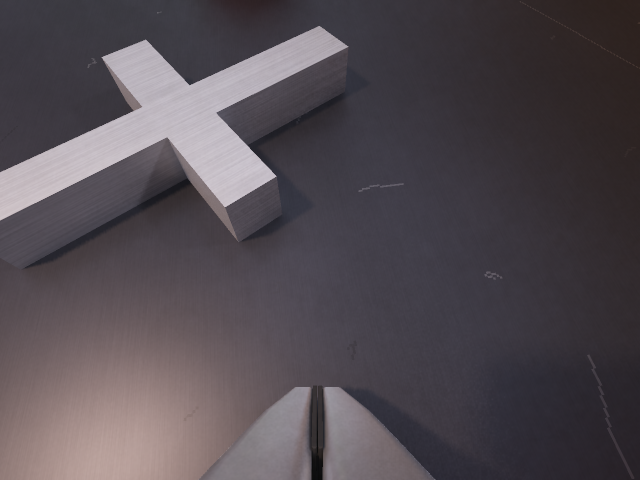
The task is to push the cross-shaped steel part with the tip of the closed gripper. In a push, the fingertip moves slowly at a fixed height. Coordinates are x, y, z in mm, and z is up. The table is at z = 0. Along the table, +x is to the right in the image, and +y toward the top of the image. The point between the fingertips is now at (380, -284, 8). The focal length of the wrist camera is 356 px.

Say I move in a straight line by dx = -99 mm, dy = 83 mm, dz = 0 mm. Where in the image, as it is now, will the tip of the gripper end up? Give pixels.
(45, 158)

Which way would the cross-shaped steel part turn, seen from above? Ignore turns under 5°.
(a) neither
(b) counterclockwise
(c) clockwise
c

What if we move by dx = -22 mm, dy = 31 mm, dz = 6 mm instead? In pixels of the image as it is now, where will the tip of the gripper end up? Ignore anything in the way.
(238, 287)

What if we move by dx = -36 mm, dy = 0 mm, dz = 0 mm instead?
(172, 411)
